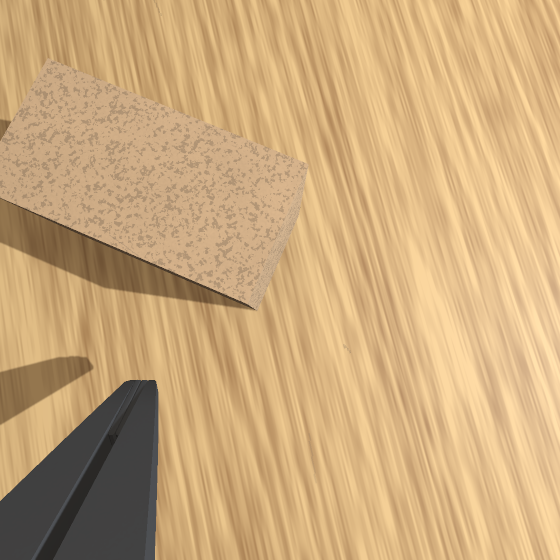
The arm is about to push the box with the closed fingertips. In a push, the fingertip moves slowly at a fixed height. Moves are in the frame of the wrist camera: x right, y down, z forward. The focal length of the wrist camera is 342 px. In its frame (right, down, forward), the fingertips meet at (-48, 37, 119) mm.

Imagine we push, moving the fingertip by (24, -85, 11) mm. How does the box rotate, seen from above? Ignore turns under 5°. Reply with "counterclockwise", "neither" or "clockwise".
counterclockwise
